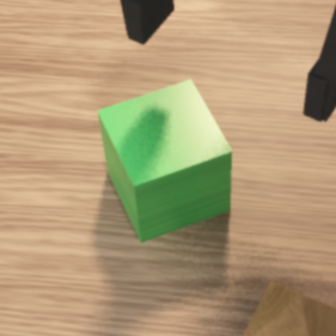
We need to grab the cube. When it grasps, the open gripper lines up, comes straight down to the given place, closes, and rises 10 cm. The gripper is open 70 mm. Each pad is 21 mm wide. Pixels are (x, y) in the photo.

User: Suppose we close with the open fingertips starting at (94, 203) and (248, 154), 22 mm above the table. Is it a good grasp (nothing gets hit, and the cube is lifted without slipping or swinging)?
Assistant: Yes.
